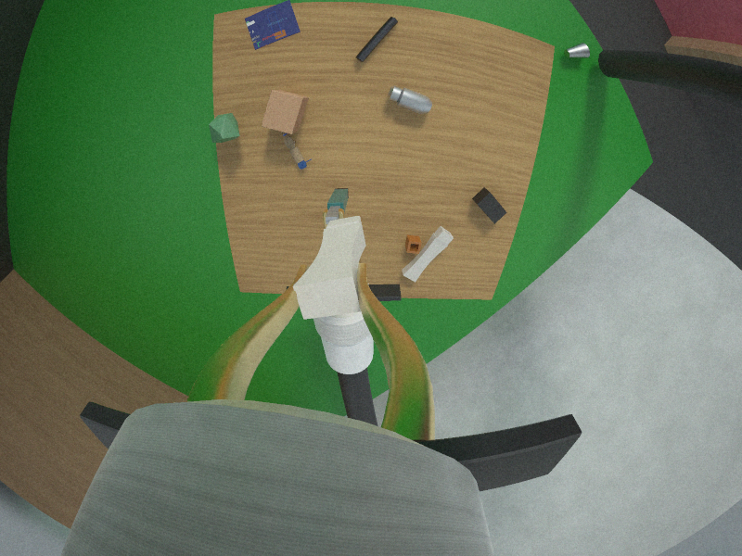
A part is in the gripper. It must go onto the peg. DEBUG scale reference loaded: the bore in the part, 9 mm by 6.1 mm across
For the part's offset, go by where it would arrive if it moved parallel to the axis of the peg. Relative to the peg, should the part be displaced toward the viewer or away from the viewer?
Away from the viewer
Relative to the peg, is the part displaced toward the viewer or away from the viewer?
Toward the viewer
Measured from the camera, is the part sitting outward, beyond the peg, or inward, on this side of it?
Inward
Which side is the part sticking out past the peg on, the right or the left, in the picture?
right
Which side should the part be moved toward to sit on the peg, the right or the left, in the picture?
left
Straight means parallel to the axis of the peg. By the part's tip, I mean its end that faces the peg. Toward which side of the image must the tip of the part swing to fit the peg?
Left
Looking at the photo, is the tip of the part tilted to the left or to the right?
To the right.
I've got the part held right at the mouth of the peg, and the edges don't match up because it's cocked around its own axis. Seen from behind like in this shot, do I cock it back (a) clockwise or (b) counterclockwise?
a
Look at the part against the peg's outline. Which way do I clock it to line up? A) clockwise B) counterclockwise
A
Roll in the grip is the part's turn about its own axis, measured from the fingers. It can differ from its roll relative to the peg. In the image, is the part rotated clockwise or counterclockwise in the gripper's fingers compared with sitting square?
counterclockwise
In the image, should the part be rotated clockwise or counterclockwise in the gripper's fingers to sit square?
clockwise
